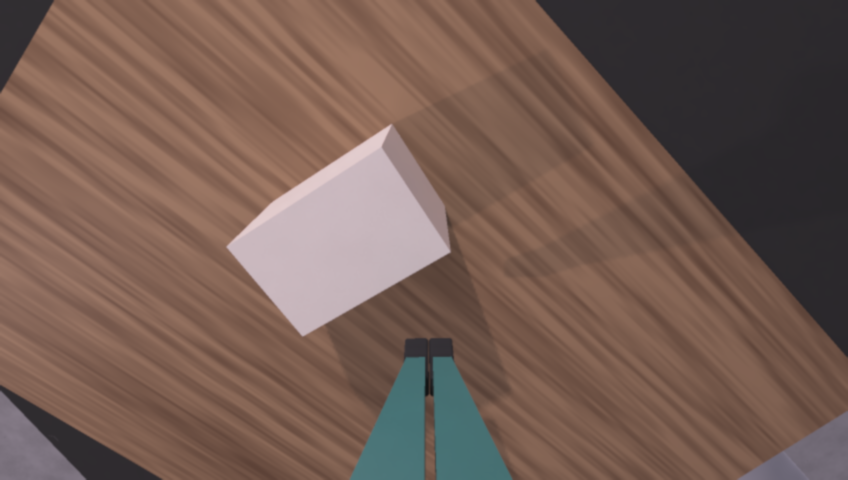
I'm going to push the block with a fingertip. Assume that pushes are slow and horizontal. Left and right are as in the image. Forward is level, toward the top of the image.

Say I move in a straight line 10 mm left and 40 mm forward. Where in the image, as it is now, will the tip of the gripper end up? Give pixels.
(396, 239)

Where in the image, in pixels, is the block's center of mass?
(350, 223)

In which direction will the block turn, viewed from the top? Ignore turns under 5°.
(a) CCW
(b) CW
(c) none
a

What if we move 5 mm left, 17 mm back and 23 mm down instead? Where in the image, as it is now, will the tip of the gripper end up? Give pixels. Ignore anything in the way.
(414, 350)
